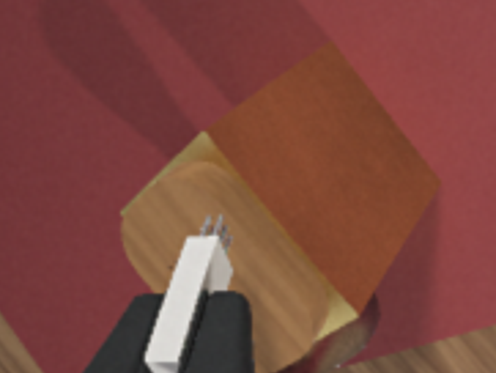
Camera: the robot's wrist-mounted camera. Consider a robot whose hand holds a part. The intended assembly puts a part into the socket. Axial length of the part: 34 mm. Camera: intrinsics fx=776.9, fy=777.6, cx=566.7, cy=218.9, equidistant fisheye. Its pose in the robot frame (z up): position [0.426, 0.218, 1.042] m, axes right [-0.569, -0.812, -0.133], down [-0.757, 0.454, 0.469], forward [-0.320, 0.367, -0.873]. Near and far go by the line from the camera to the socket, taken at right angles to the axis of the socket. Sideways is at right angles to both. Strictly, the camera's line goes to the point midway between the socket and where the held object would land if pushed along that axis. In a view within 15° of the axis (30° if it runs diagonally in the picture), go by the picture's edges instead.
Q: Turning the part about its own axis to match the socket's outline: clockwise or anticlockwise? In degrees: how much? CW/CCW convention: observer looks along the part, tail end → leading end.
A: Hard to tell from this view: somewhere between 28° anticlockwise and 63° anticlockwise. A closer look or another angle would help.
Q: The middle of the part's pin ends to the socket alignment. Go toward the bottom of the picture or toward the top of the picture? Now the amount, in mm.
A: Down, 1 mm
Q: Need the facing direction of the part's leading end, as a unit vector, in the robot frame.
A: [0.32, 0.01, -0.95]
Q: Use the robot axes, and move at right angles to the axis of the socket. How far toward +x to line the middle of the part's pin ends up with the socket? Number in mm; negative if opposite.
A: -3
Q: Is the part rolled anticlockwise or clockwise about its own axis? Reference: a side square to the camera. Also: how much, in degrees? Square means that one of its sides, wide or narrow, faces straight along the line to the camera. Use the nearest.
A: Hard to tell from this view: somewhere between 4° anticlockwise and 39° anticlockwise. I'd look again from closer, or from another side.
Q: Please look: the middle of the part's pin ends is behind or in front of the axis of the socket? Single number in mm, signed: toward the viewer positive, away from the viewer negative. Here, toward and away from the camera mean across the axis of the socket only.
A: 28
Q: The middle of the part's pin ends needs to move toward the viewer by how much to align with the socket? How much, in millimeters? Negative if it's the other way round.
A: -28
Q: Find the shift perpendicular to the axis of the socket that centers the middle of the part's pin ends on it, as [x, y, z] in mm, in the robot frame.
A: [-3.3, 27.7, 0.0]
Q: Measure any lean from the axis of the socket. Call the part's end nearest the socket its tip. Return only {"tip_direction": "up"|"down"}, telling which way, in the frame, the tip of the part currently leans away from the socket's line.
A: {"tip_direction": "up"}
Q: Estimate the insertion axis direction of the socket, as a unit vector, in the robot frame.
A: [0.00, 0.00, -1.00]
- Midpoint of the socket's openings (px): (180, 275)
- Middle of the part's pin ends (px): (219, 227)
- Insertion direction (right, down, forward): [0.13, -0.47, 0.87]
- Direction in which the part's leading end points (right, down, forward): [-0.06, -0.69, 0.72]
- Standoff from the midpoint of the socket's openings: 10 mm
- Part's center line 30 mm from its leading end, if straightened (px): (130, 319)
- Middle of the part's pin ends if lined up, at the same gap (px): (157, 299)
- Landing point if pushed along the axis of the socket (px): (243, 203)
